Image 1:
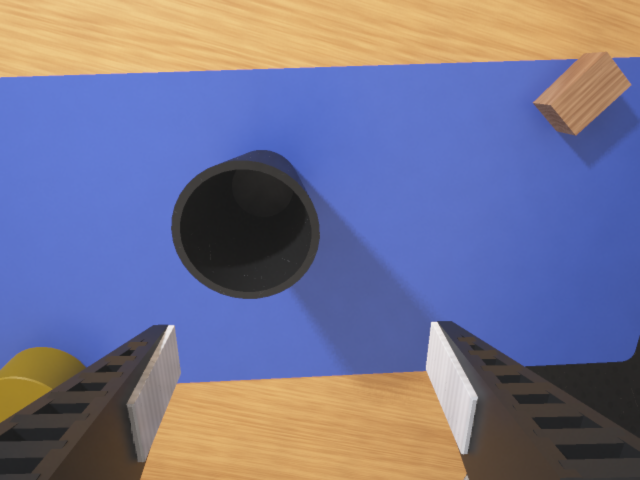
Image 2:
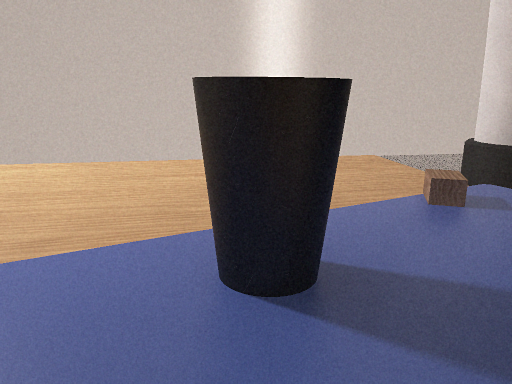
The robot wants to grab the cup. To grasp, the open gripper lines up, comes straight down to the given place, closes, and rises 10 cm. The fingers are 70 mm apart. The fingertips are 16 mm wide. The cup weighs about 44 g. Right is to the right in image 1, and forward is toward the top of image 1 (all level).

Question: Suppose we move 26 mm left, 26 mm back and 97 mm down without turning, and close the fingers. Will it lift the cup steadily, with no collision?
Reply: No

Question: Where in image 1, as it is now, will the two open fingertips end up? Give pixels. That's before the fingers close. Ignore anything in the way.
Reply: (184, 278) and (322, 277)

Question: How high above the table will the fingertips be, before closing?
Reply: 50 mm
